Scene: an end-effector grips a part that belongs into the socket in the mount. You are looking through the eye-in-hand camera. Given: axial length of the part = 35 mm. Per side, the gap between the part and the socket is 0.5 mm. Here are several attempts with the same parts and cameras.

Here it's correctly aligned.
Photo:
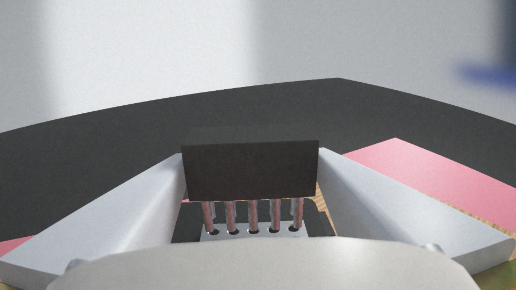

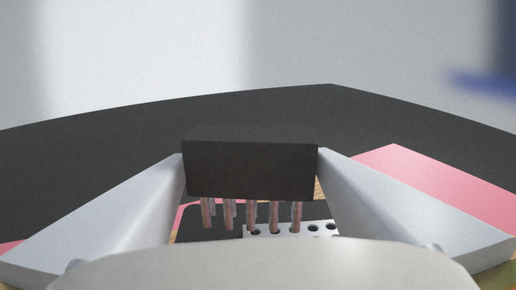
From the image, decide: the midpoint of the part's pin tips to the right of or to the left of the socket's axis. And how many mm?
left, 17.0 mm

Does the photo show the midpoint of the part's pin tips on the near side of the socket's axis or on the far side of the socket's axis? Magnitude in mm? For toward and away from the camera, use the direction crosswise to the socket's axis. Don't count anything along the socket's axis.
near side, 3.9 mm

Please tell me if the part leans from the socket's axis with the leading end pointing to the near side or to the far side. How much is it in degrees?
0°

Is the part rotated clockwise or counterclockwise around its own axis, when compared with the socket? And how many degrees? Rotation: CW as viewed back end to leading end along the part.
clockwise, 8°

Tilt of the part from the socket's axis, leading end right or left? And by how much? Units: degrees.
0°

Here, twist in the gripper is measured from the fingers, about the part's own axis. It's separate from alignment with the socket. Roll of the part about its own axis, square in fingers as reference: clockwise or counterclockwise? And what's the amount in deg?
clockwise, 7°
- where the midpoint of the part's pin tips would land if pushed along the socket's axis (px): [252, 240]
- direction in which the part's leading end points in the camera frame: [0.00, 0.93, 0.36]

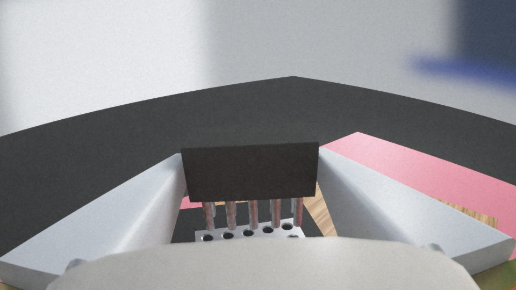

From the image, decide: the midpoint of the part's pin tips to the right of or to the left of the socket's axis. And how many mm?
right, 1.8 mm

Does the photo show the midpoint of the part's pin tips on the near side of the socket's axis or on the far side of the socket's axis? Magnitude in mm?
far side, 2.6 mm

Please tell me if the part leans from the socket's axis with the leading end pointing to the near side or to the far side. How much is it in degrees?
far side, 3°

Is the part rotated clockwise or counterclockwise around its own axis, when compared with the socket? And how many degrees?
clockwise, 9°

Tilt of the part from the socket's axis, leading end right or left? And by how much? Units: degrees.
0°

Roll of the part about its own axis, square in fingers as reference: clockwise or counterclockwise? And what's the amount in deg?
0°
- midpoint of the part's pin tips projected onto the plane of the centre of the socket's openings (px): [254, 234]
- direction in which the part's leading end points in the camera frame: [0.03, 0.91, 0.42]

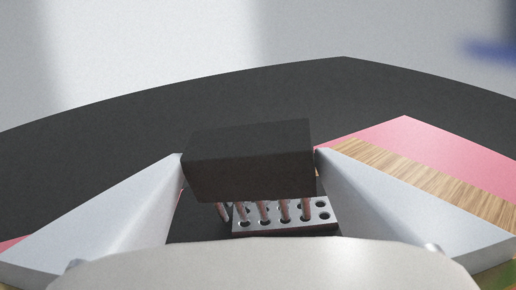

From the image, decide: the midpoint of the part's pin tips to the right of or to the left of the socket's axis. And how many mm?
left, 7.1 mm

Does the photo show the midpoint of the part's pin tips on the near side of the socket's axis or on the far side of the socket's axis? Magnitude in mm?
near side, 2.9 mm

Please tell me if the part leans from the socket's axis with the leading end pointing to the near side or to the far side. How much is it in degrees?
far side, 11°

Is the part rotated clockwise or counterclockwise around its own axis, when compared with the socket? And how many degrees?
clockwise, 10°

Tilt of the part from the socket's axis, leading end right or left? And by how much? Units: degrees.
right, 8°

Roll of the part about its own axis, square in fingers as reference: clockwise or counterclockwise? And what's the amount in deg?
clockwise, 9°
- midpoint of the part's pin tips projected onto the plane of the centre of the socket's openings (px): [266, 218]
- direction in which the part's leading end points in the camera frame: [0.20, 0.78, 0.59]

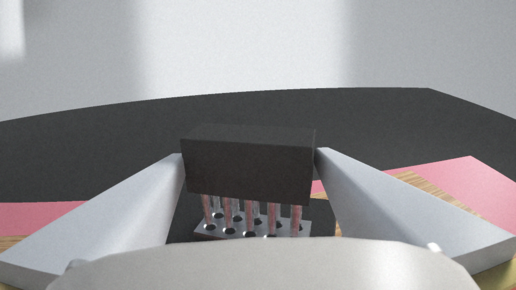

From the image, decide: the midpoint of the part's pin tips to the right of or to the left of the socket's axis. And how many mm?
left, 0.1 mm

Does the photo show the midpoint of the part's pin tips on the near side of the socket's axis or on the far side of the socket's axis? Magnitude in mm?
far side, 0.1 mm

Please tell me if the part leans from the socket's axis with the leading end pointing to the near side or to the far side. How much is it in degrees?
0°

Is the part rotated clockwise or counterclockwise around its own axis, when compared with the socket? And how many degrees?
counterclockwise, 3°

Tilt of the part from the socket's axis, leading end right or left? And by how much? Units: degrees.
0°

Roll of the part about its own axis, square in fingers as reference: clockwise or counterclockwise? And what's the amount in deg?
clockwise, 16°
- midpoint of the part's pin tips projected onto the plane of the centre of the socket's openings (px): [253, 227]
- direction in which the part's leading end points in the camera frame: [0.03, 0.93, 0.37]

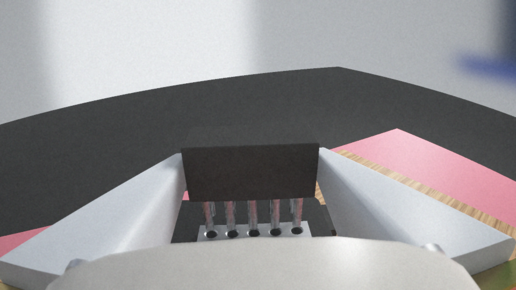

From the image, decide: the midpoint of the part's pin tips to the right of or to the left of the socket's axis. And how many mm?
left, 0.2 mm

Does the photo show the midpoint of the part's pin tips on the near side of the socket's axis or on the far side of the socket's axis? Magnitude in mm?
far side, 8.0 mm

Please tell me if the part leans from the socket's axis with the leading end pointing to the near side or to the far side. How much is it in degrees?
far side, 1°

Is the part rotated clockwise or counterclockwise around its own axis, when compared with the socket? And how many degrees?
0°

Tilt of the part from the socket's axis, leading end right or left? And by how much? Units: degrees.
0°

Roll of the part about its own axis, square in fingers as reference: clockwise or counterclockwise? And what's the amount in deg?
0°
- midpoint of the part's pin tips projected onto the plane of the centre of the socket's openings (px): [253, 225]
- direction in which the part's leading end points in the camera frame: [0.02, 0.91, 0.42]

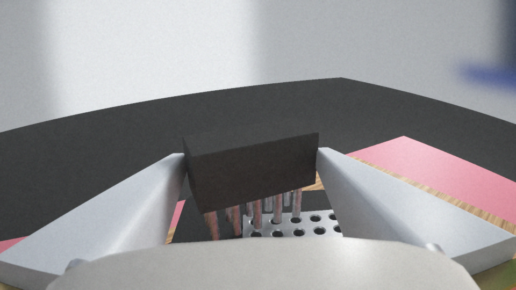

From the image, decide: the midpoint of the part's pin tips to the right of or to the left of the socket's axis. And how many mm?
left, 16.6 mm

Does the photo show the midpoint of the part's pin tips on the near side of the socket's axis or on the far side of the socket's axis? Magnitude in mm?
near side, 1.5 mm

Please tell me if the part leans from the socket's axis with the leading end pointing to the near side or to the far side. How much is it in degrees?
far side, 2°

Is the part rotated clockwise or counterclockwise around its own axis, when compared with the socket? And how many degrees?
counterclockwise, 21°

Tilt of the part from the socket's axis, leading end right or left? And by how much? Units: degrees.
0°

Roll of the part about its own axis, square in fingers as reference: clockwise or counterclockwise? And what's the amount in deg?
counterclockwise, 21°
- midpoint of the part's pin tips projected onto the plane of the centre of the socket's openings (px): [253, 227]
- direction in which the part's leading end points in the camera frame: [0.03, 0.91, 0.41]

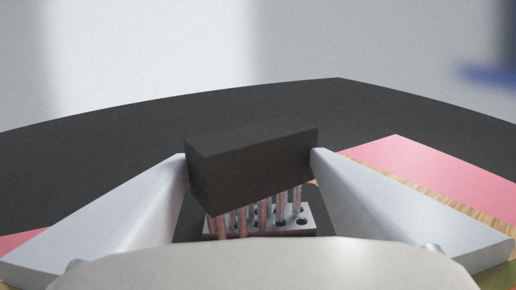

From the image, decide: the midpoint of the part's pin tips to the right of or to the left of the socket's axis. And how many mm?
left, 1.0 mm

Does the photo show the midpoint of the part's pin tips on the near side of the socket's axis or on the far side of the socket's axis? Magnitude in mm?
near side, 4.0 mm

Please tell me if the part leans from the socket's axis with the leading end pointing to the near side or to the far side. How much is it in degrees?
0°

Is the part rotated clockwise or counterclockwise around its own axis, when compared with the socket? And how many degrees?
counterclockwise, 31°

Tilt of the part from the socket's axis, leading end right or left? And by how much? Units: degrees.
0°

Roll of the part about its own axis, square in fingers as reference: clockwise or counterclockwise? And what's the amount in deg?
counterclockwise, 31°
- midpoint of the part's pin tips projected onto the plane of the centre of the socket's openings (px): [256, 223]
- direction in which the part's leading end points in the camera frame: [0.03, 0.93, 0.37]
